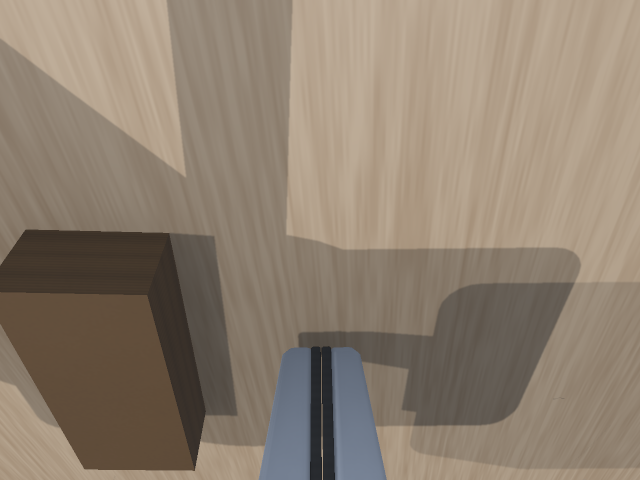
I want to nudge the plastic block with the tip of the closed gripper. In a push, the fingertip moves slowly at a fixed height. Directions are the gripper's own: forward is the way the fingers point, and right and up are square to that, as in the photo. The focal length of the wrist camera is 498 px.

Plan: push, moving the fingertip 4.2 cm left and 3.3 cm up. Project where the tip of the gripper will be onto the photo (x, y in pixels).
(72, 239)

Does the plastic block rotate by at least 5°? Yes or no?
Yes
